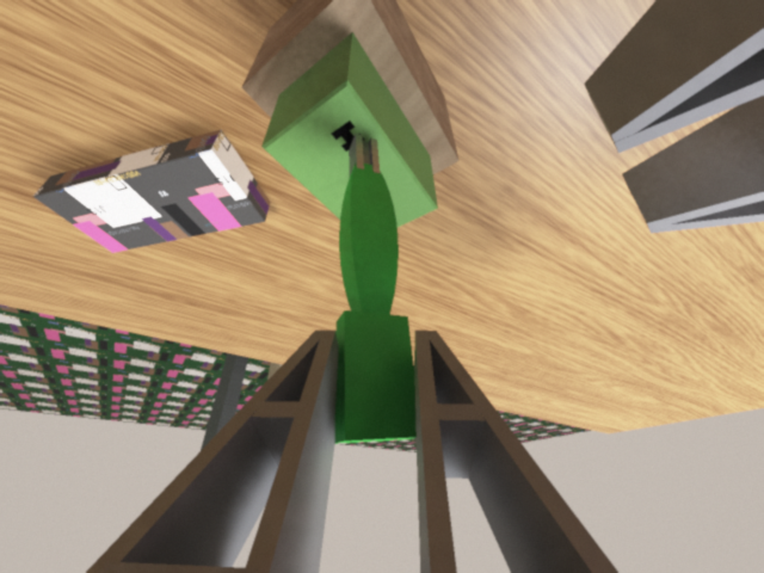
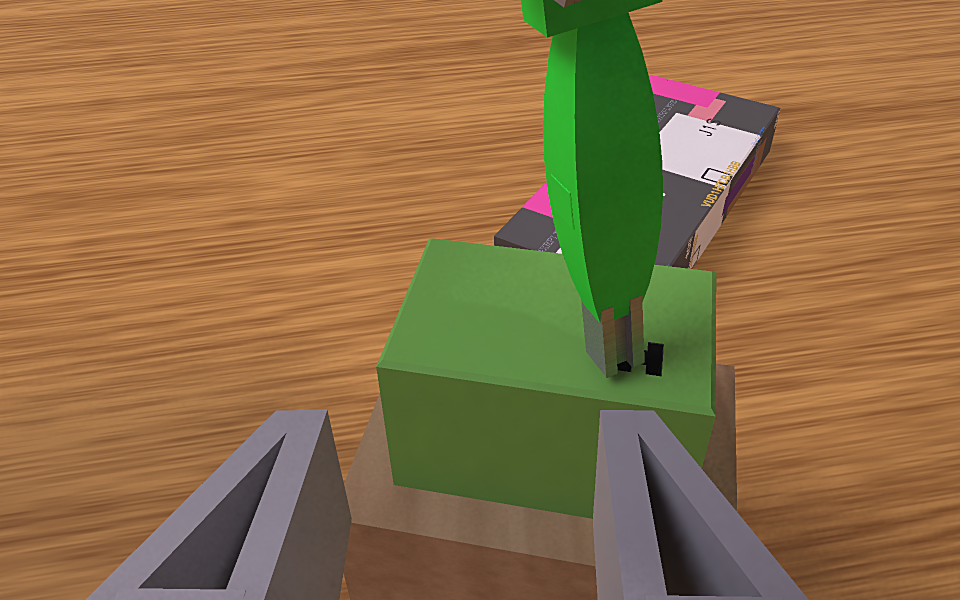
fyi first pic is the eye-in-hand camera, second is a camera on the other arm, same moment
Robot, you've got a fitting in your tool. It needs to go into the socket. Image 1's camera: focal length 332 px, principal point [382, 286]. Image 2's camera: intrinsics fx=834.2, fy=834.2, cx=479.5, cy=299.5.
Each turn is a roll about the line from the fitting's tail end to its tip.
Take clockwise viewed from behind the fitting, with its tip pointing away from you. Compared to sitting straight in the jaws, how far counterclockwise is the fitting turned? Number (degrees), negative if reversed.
-25.4
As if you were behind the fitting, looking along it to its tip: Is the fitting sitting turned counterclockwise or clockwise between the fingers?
Clockwise
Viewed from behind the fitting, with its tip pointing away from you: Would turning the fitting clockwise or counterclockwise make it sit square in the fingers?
Counterclockwise
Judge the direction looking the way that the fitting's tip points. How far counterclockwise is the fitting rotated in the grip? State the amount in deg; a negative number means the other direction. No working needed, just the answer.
-25.4
